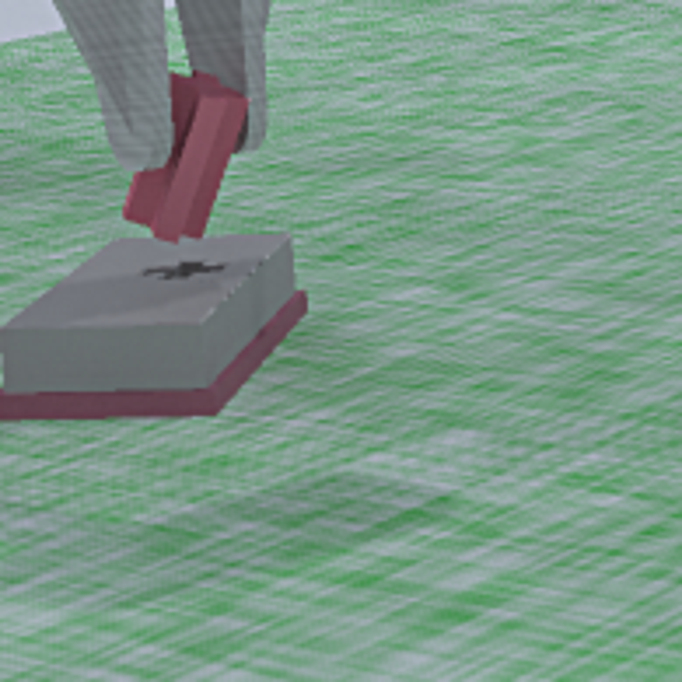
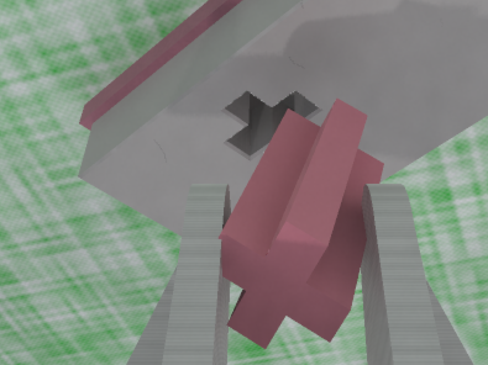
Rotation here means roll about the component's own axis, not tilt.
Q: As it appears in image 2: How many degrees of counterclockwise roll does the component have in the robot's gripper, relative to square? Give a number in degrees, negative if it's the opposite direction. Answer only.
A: -25

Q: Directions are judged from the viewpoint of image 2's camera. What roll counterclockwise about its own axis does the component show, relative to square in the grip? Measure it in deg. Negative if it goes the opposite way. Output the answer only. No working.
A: -25

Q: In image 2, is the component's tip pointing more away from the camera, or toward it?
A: away
